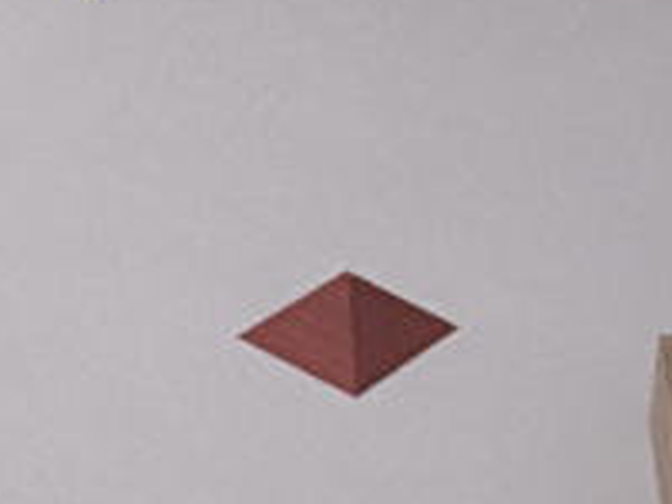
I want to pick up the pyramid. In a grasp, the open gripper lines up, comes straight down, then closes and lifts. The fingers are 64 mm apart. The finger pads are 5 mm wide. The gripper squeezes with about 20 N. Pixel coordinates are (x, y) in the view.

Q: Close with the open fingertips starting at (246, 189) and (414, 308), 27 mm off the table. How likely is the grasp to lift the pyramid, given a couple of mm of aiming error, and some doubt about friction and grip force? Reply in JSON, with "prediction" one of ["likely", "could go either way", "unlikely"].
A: {"prediction": "unlikely"}
